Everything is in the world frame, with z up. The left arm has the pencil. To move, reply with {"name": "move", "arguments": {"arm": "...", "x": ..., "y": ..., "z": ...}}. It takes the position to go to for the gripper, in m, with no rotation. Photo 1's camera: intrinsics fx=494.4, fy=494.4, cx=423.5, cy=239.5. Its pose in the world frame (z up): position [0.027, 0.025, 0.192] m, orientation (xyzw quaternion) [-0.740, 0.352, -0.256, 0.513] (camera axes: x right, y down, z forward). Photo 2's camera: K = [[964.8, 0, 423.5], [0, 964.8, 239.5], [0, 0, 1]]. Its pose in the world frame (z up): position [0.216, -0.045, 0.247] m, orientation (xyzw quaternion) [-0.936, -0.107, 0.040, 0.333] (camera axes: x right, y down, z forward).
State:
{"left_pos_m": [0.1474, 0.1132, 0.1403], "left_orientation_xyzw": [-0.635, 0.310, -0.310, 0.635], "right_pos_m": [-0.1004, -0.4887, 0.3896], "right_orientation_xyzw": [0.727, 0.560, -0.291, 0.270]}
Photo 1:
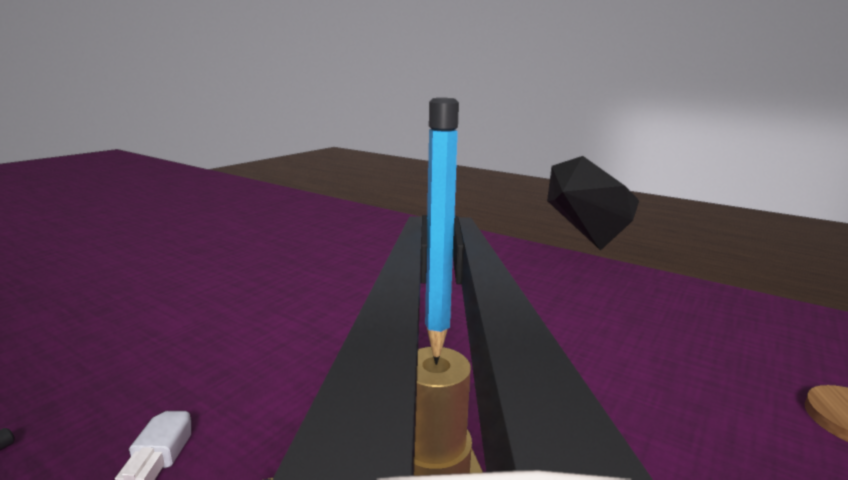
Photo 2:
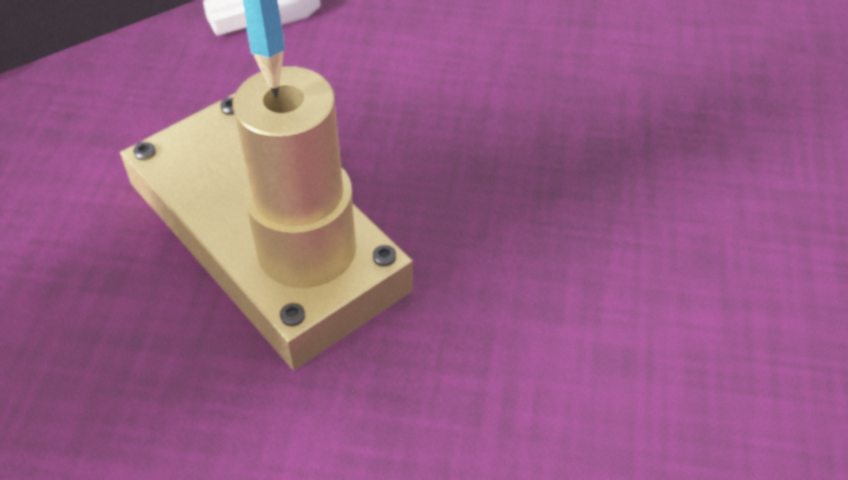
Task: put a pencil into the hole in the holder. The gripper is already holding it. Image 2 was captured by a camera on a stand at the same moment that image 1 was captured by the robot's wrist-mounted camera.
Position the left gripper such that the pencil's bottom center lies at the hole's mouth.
{"name": "move", "arguments": {"arm": "left", "x": 0.1487, "y": 0.1141, "z": 0.1389}}
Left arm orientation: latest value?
[-0.635, 0.310, -0.310, 0.635]
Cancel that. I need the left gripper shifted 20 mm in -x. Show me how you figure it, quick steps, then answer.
Now at [0.1474, 0.1132, 0.1403]
Move by [-0.0200, 0.0000, 0.0000]
x: 0.1474 - 0.0200 = 0.1274
y: 0.1132 + 0.0000 = 0.1132
z: 0.1403 + 0.0000 = 0.1403
=> {"name": "move", "arguments": {"arm": "left", "x": 0.1274, "y": 0.1132, "z": 0.1403}}
